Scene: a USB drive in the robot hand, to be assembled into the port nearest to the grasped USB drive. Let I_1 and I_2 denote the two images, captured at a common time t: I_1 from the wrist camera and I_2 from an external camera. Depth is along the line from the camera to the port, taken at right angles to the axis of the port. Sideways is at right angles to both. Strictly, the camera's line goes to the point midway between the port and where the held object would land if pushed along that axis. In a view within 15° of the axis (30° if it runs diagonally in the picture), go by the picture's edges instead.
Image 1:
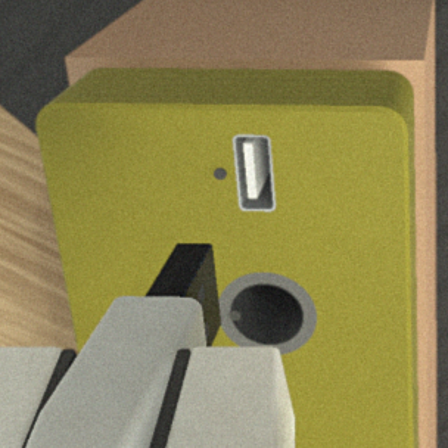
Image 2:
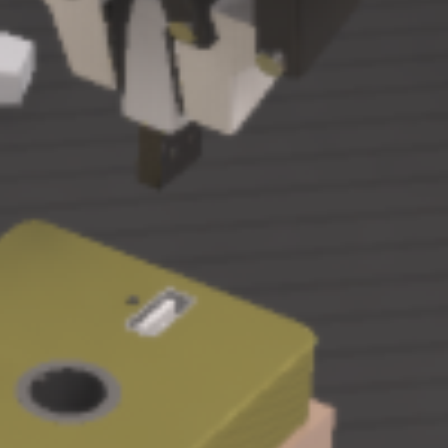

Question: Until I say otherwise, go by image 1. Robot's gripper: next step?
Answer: It's lined up and straight, so guide it straight in.

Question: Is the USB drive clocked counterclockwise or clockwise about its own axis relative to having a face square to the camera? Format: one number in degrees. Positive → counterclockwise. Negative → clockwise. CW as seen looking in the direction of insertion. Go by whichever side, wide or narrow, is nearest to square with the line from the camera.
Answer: +28
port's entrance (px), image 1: (254, 173)
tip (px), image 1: (199, 283)
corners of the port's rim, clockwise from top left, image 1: (234, 136), (267, 137), (273, 209), (241, 208)
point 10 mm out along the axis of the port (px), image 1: (237, 206)
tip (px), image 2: (168, 169)
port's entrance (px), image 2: (160, 312)
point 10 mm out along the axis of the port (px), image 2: (163, 262)
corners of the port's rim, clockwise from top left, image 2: (125, 325), (168, 289), (195, 300), (152, 336)
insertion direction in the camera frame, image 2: [0.06, 0.80, 0.60]
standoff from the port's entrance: 28.2 mm
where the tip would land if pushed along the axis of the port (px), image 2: (160, 313)
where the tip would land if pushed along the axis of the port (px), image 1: (256, 174)
